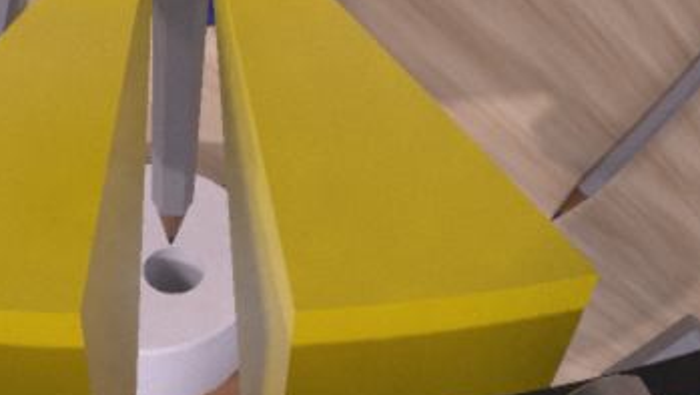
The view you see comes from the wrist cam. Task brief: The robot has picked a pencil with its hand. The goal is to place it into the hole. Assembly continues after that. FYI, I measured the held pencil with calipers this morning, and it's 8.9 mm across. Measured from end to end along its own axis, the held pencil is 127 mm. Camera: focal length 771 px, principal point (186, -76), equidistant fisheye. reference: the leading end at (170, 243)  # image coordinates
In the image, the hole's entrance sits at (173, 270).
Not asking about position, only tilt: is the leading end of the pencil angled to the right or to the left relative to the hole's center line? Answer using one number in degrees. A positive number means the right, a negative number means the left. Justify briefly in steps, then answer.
Leading end at (170, 243)
50 mm back along its center line: (176, 105)
If it were straight, that would be at (170, 75)
The difference has a component of 6.1 px to the right
At about 5.37 px/mm, that's 6.1 / 5.37 = 1.1 mm
Its tail end leans asin(1.1 / 50) = 1° that way, so its leading end points to the left
Answer: -1

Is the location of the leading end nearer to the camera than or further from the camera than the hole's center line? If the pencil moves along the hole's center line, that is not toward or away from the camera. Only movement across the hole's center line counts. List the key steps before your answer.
Leading end at (170, 243), hole at (173, 270)
Gap along the axis ≈ 18.9 mm
Pushed straight in, it lands at (171, 290)
Its miss has a component of 20.2 px nearer to the camera
Scale that way ≈ 3.09 px/mm
Offset = 20.2 / 3.09 = 6.5 mm
Answer: nearer

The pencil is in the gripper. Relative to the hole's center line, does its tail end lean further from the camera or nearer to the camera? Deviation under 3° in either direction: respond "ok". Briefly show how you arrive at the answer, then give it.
Leading end at (170, 243)
50 mm back along its center line: (176, 105)
If it were straight, that would be at (170, 75)
The difference has a component of 27.8 px nearer to the camera
At about 3.35 px/mm, that's 27.8 / 3.35 = 8.3 mm
Its tail end leans asin(8.3 / 50) = 10° that way, so its leading end points further from the camera
Answer: nearer
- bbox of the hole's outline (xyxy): [143, 247, 204, 293]
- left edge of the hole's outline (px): (142, 269)
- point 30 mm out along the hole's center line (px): (173, 190)
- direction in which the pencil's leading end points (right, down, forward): [-0.04, 0.81, 0.59]
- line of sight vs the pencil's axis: 30°
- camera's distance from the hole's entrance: 20.1 cm
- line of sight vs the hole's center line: 38°
